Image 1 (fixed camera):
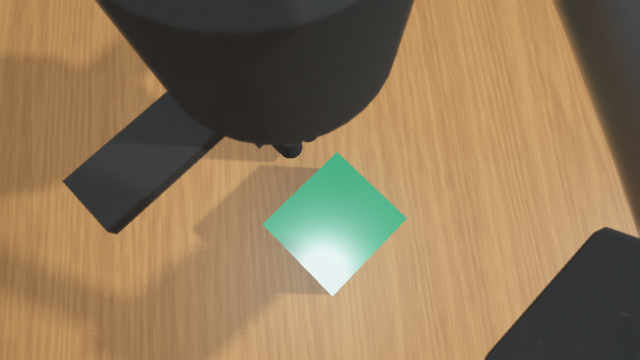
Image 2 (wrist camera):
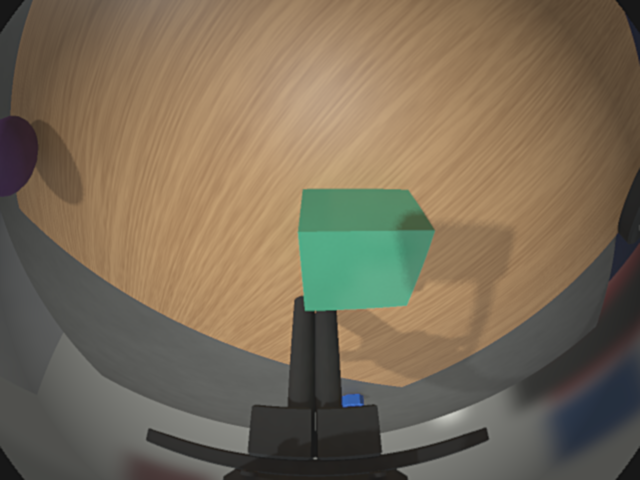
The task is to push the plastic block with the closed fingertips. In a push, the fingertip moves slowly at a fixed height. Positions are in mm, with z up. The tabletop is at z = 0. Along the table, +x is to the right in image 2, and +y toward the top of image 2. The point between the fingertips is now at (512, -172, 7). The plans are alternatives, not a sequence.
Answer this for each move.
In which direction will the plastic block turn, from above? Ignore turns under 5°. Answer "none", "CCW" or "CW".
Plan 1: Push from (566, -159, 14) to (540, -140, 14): CW
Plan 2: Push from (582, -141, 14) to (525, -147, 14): CW
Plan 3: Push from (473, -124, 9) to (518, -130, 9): none
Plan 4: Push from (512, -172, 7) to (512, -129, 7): CW
